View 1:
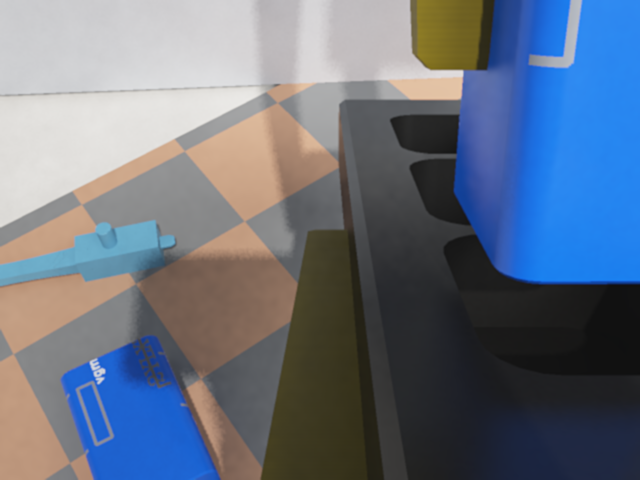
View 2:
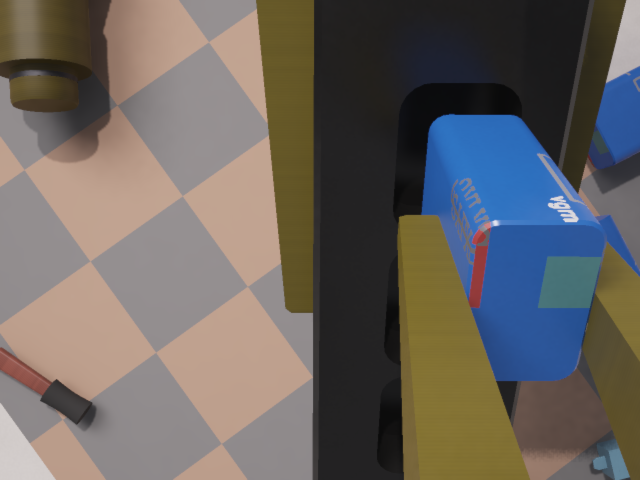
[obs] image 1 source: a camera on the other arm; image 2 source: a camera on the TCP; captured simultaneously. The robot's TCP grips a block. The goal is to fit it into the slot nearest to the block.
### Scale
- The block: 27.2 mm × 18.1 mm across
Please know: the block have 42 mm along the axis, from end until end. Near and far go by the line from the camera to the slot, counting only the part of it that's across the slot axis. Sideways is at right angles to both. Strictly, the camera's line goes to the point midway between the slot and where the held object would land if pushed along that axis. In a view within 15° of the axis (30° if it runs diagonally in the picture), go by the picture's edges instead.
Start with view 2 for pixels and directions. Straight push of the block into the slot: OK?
Yes. It's lined up and straight, so push it straight in.

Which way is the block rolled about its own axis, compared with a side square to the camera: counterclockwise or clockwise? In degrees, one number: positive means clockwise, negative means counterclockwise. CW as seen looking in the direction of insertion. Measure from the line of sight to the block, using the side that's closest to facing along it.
28

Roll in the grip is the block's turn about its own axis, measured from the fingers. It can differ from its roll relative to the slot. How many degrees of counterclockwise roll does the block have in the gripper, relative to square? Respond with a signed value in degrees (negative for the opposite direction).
0

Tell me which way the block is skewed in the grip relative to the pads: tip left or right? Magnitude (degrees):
0 degrees
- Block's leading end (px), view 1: (556, 228)
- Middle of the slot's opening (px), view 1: (568, 290)
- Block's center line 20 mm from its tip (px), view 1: (583, 31)
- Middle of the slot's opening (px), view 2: (455, 163)
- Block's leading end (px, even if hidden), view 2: (470, 181)
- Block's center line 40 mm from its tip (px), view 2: (524, 298)
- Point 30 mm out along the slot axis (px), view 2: (486, 237)
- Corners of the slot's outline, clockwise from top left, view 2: (401, 82), (526, 83), (503, 235), (391, 234)
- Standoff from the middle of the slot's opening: 6.9 mm
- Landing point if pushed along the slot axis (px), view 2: (464, 167)
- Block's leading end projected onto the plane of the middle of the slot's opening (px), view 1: (548, 287)
